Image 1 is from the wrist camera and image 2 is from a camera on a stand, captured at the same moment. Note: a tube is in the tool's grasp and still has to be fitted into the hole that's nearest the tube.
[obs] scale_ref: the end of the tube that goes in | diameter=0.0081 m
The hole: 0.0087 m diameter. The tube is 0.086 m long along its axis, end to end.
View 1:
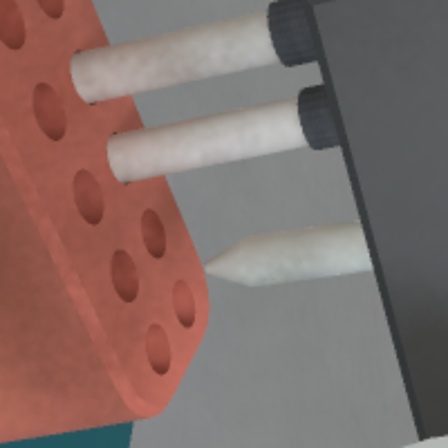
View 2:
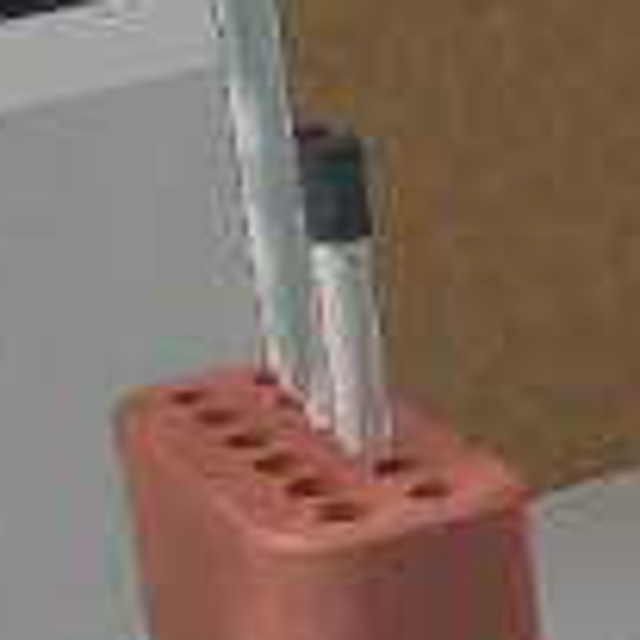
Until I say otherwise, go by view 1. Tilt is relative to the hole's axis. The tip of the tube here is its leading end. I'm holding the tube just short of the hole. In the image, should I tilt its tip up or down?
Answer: Down

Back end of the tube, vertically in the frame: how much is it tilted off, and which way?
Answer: 2°, down

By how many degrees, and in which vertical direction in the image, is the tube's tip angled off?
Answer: 2° up

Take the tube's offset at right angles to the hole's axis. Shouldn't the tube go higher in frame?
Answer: Yes
